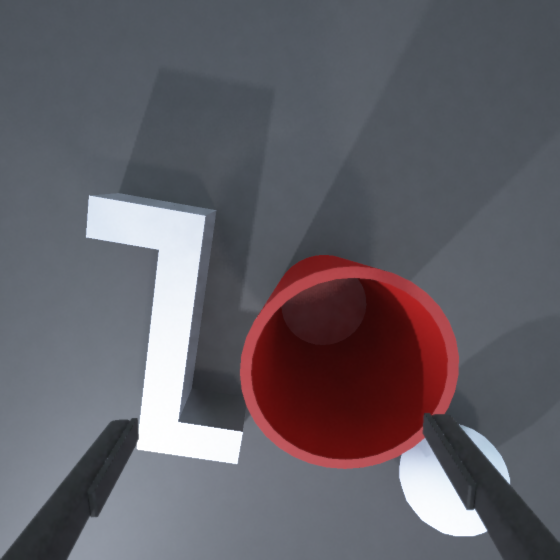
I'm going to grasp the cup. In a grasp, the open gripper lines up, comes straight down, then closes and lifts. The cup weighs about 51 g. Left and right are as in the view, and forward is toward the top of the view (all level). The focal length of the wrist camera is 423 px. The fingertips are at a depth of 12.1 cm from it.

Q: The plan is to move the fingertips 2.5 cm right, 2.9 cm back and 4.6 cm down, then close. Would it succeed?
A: No
